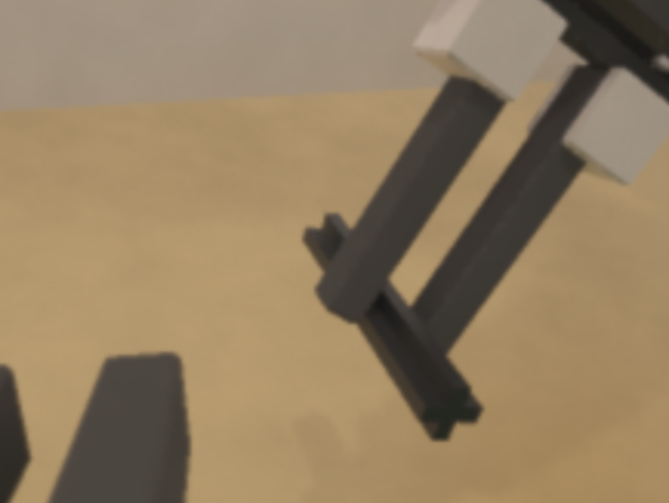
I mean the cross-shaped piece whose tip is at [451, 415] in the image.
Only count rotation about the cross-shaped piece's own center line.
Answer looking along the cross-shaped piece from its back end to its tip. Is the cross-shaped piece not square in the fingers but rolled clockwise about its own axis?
Yes
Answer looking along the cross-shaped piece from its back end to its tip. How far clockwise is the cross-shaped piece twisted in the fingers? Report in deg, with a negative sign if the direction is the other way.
21
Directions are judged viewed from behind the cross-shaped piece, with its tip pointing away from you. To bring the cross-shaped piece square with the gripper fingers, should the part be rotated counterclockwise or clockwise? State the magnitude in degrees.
Counterclockwise, 21°
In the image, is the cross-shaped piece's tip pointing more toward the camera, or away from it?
Toward
